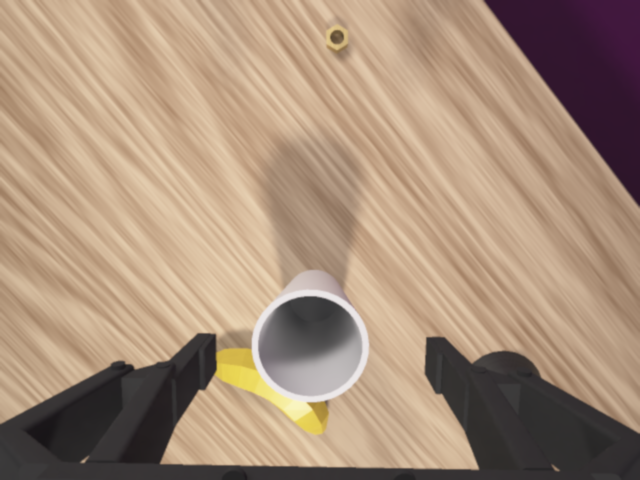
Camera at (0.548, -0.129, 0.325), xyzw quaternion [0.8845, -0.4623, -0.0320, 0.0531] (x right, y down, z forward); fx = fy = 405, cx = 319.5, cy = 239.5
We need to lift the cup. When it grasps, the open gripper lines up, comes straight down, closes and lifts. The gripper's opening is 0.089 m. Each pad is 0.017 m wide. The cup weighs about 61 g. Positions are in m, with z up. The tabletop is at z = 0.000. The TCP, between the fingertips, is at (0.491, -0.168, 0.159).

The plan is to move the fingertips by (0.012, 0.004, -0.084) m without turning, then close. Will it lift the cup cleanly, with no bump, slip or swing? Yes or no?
No
